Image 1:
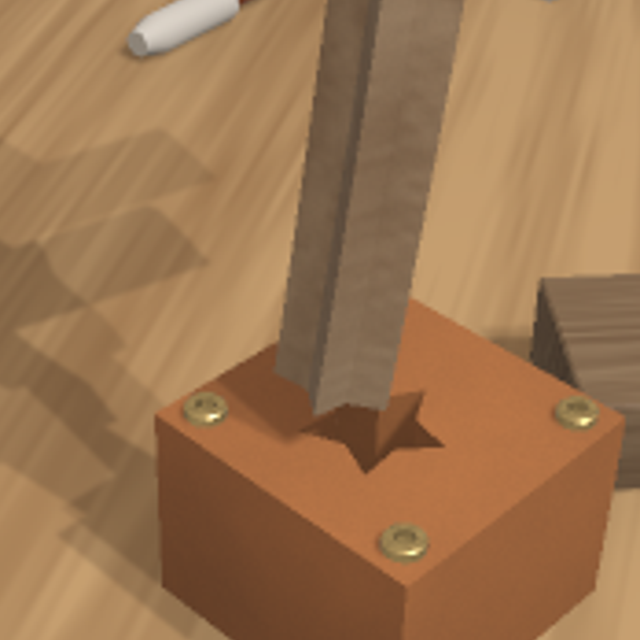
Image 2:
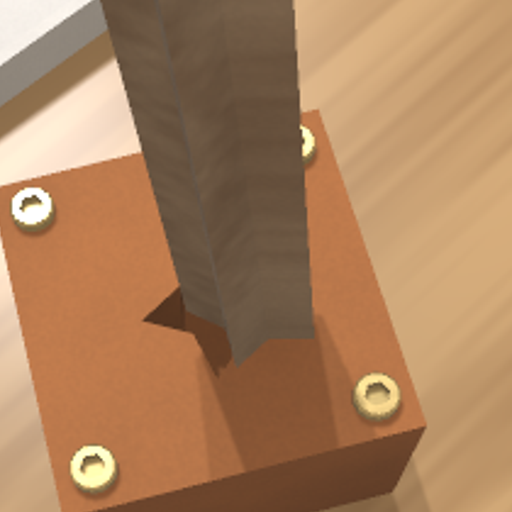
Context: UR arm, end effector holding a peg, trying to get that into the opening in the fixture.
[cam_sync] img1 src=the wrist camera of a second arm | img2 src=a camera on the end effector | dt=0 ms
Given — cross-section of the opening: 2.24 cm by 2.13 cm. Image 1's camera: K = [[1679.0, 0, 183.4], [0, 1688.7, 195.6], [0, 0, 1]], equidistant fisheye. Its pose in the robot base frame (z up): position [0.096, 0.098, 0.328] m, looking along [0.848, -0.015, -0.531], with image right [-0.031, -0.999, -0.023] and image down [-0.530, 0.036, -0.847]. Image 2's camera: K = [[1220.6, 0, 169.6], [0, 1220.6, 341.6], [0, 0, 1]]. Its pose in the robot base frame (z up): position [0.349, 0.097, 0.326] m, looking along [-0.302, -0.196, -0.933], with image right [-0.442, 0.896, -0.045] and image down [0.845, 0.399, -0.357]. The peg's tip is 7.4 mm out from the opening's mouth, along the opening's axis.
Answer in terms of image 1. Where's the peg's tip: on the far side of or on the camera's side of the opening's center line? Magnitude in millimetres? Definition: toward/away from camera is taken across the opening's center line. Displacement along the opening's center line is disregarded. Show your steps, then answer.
Image 1: tip at [336, 381], opening at [374, 424]
Image 2: tip at [255, 306], opening at [221, 300]
Let g be the gap along the axis, d the offset away from image 1's camera, and s the offset to the right in image 1
s ≈ -6.0 mm
In image 1 it looks 6.1 mm out along the axis: 0.77 g + 0.64 d + 0.01 s = 6.1
In image 2 it looks -0.8 mm out along the axis: 0.39 g - 0.76 d + 0.52 s = -0.8
Solving: g = 7.4 mm, d = 0.7 mm
Answer: Far side, 0.7 mm

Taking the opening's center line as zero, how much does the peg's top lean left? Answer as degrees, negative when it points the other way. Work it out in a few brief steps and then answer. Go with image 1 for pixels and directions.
Tip at [336, 381]
50 mm back along its center line: [386, 84]
If it were straight, that would be at [346, 80]
The difference has a component of 40.3 px right
At about 7.56 px/mm, that's 40.3 / 7.56 = 5.3 mm
Its top leans asin(5.3 / 50) = 6° that way, so its tip points left
Answer: -6

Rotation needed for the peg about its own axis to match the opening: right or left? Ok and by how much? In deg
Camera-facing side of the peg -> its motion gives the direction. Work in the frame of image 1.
Right, 13 deg
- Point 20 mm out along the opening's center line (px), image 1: [380, 316]
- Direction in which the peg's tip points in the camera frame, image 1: [-0.08, 0.84, 0.54]
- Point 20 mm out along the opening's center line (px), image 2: [221, 239]
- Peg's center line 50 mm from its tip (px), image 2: [220, 82]
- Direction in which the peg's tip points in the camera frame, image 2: [0.13, 0.41, 0.90]
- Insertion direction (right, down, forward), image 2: [0.05, 0.36, 0.93]
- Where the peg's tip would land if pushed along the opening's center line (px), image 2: [254, 326]
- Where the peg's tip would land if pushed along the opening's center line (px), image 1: [335, 419]

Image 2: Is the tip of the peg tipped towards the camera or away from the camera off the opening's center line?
Towards
